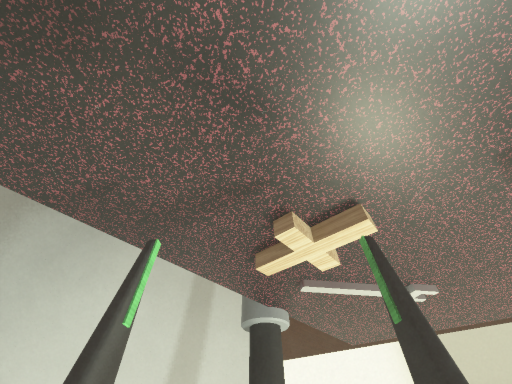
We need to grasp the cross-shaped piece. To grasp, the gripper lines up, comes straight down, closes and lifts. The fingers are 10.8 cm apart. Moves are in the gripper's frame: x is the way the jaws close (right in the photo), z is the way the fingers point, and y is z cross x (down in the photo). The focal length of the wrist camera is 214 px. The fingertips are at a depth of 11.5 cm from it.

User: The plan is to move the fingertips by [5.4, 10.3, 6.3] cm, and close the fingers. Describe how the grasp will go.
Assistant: It's held firmly, and lifts cleanly.

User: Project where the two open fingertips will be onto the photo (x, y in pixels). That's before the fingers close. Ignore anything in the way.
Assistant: [259, 246] and [360, 244]

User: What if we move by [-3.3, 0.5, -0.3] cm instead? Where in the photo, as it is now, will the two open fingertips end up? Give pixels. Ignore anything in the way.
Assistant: [101, 252] and [297, 248]

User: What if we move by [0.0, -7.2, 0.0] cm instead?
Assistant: [84, 107] and [432, 99]
